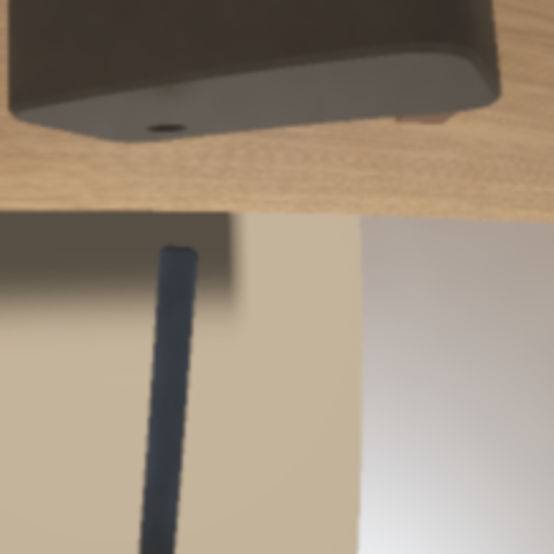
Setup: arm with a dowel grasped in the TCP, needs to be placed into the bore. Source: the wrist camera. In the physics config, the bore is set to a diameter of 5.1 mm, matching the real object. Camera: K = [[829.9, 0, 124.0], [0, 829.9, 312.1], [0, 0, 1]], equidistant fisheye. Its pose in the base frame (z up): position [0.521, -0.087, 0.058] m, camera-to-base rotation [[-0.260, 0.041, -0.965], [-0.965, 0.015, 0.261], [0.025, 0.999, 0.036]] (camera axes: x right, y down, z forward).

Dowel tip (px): (179, 246)
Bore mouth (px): (166, 128)
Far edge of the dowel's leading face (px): (179, 247)
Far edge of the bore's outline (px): (166, 132)
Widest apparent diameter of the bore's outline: 42 px
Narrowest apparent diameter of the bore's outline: 8 px
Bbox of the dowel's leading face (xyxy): [165, 245, 193, 247]
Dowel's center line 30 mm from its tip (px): (161, 493)
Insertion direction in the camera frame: [-0.02, -1.00, -0.04]
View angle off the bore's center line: 79.4°
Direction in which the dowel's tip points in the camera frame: [0.07, -1.00, -0.04]
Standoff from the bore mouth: 14.4 mm
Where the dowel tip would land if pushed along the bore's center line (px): (175, 127)

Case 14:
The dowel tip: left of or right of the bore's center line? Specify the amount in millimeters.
Right, 1.1 mm

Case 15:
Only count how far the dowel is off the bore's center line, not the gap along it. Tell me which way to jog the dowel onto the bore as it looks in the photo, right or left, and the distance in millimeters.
Left, 1.1 millimeters

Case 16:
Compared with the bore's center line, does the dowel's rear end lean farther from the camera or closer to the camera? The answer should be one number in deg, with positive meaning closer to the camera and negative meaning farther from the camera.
0.0

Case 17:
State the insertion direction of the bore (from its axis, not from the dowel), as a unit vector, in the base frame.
[0.00, 0.00, -1.00]

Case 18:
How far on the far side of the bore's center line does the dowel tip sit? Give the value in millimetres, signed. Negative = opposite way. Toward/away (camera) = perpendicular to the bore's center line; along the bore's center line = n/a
-0.4

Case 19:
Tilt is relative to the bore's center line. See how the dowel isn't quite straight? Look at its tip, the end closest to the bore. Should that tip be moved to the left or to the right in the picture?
Left

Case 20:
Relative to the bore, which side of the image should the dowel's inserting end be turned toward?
Left

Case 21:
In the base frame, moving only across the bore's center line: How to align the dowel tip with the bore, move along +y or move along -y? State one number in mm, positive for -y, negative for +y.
-1.1
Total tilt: 5.2°
